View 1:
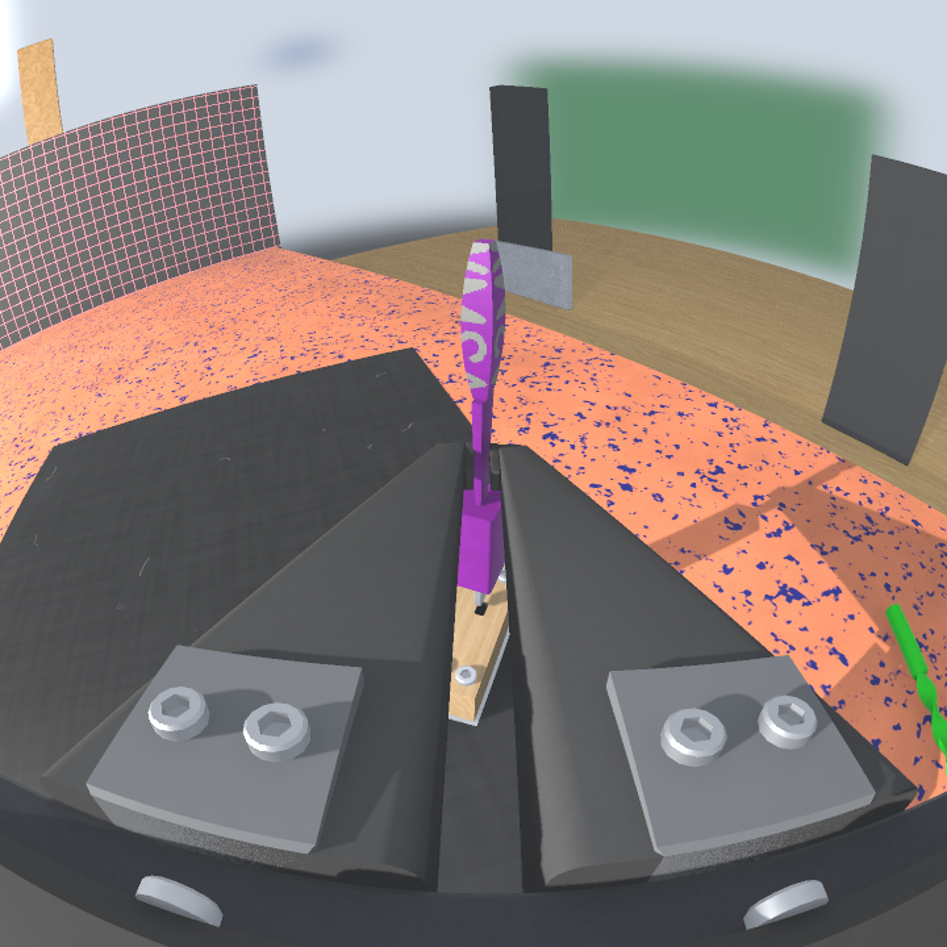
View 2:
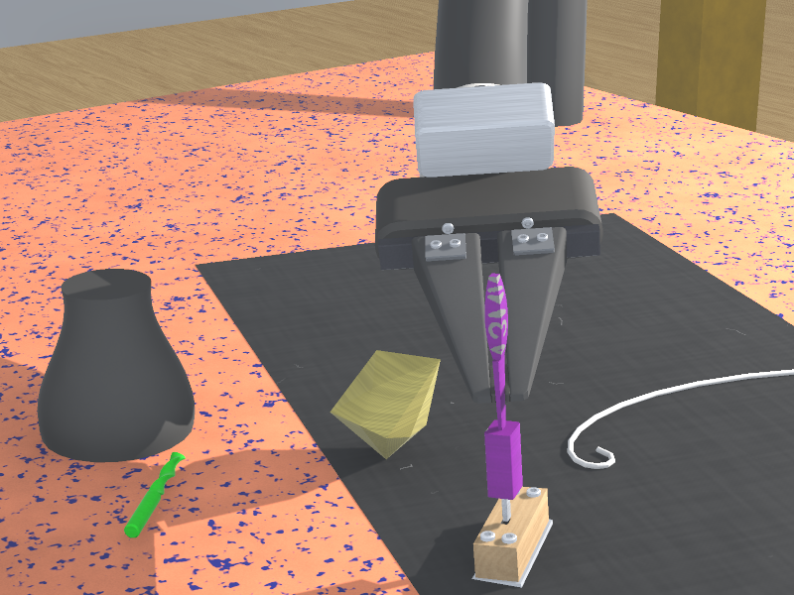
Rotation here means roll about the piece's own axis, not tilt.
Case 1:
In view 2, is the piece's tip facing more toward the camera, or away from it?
away
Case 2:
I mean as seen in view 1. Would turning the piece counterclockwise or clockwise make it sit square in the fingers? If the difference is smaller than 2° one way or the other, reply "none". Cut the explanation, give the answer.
counterclockwise
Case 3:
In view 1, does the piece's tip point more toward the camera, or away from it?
away
